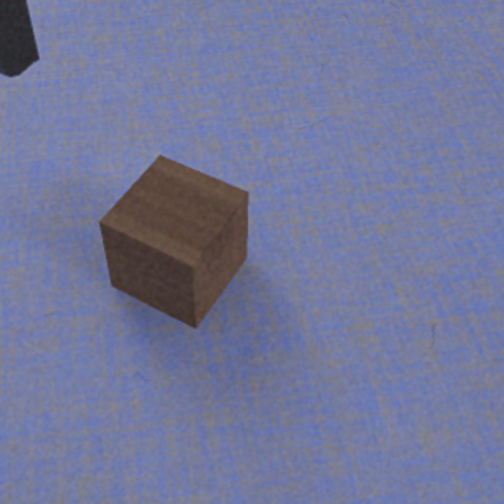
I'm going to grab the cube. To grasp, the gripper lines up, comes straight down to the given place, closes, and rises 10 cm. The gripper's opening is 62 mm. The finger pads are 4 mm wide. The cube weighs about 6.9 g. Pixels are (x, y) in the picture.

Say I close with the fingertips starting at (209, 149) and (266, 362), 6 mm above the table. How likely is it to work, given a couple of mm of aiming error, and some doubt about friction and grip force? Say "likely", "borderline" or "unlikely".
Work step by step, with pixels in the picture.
Way in: clear.
The fingers overlap it by 16 mm from their tips.
They meet a corner or a slope.
That's too steep for friction to hold.
Answer: unlikely
